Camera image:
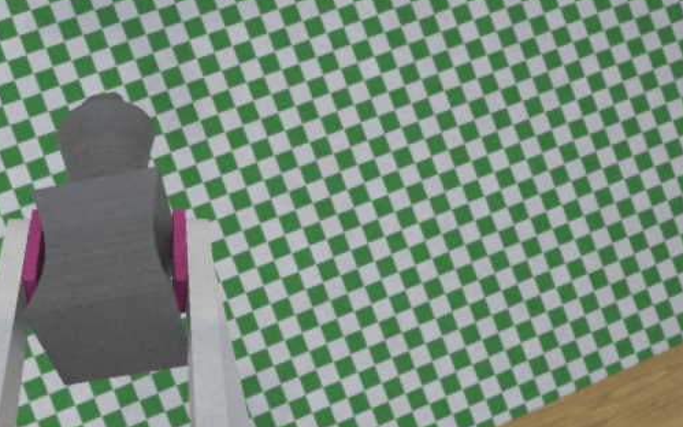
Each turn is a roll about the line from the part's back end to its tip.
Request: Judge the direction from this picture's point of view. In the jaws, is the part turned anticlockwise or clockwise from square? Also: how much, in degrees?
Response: anticlockwise, 11°
